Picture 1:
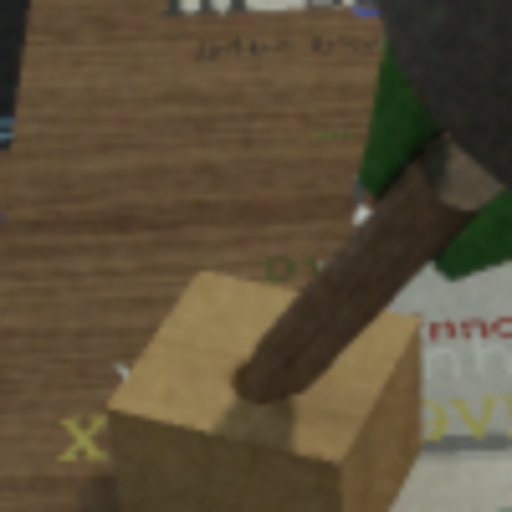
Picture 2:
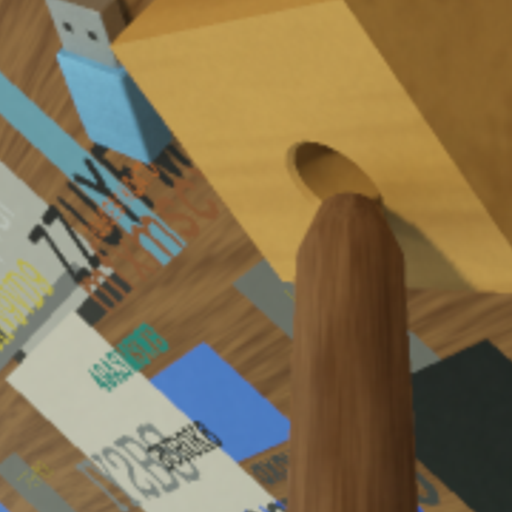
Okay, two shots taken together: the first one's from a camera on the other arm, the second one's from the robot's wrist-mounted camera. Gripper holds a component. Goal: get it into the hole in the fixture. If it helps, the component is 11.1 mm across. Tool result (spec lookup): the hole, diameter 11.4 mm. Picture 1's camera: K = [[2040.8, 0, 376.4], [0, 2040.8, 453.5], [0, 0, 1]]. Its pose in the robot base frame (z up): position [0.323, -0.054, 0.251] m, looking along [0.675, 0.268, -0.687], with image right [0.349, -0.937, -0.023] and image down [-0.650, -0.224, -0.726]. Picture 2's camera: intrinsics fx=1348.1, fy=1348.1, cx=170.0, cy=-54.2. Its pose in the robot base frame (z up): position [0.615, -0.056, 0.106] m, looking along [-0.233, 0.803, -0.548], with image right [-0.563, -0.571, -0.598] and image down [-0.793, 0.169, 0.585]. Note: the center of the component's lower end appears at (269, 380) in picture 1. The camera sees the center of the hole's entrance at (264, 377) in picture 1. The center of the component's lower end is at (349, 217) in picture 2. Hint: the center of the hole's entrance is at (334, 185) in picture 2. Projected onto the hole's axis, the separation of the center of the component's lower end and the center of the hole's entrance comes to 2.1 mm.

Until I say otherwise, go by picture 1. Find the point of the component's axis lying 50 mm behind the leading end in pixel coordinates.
(400, 236)
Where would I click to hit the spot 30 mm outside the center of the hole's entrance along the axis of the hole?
(252, 231)
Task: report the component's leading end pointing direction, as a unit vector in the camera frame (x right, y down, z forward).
[-0.42, 0.38, 0.82]
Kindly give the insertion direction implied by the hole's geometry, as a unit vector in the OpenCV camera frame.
[0.02, 0.73, 0.69]
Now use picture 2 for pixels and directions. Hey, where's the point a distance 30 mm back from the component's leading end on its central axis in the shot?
(351, 453)
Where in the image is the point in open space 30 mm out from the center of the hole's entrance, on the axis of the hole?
(169, 397)
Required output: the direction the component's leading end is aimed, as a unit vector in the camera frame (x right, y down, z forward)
[0.11, -0.53, 0.84]
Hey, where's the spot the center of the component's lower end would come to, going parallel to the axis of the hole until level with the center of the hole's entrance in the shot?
(359, 203)
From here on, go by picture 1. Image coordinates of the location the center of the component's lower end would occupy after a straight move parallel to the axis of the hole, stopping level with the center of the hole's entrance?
(269, 390)
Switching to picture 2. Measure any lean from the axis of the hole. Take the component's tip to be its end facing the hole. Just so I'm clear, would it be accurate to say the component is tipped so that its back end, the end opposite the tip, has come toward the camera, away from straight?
Yes
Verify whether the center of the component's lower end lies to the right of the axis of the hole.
Yes
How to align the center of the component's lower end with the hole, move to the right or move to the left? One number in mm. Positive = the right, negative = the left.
-3.3
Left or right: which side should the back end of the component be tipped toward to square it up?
Left
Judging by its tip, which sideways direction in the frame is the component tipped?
Left
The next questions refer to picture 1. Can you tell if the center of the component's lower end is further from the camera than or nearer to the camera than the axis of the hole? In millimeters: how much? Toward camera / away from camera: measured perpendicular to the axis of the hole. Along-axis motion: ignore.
Nearer, 3.2 mm
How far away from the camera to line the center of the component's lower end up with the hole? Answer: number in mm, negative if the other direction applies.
3.2
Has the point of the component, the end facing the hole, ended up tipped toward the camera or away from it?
Away from it
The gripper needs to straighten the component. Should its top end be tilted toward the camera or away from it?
away
